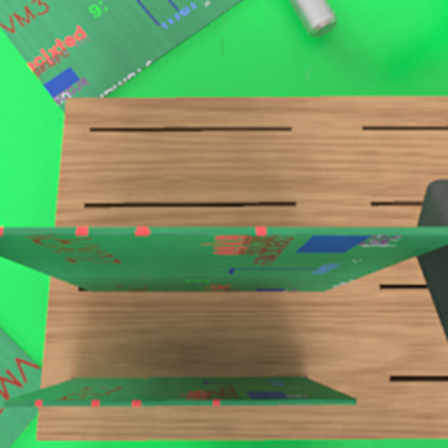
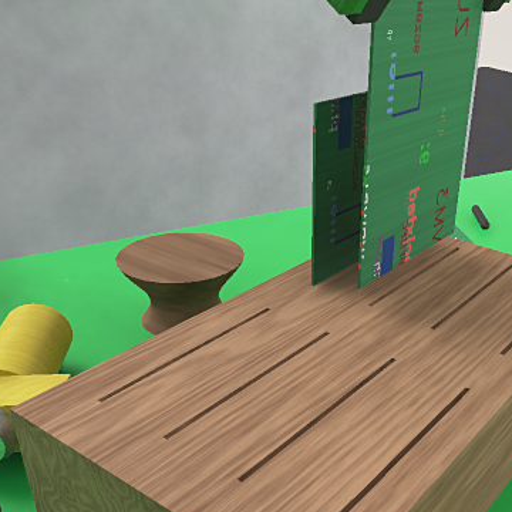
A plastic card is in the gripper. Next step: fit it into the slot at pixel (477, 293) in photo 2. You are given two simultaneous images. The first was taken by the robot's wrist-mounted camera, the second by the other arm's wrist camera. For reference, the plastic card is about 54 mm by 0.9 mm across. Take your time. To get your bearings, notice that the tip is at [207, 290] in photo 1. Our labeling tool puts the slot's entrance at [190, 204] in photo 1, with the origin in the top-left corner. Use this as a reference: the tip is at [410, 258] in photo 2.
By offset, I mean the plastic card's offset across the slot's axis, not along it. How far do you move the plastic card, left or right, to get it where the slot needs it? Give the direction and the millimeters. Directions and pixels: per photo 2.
21.0 mm right
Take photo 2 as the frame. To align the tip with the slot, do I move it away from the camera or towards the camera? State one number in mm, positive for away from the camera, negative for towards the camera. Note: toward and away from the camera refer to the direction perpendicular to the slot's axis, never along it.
-5.3
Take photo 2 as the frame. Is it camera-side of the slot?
No.
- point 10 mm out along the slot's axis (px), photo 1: [189, 196]
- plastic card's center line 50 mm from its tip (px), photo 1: [207, 267]
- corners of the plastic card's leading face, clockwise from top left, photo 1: [97, 288], [317, 288], [317, 292], [97, 292]
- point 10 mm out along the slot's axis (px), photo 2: [481, 262]
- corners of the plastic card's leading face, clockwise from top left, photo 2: [360, 286], [449, 233], [451, 234], [362, 287]
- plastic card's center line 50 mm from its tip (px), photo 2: [426, 83]
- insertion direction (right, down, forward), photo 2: [-0.06, 0.86, 0.50]
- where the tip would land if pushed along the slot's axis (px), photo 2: [408, 277]
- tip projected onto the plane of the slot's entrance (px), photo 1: [207, 291]
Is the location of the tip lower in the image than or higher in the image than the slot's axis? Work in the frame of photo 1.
lower
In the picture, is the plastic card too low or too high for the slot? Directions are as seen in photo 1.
It's too low in the picture.
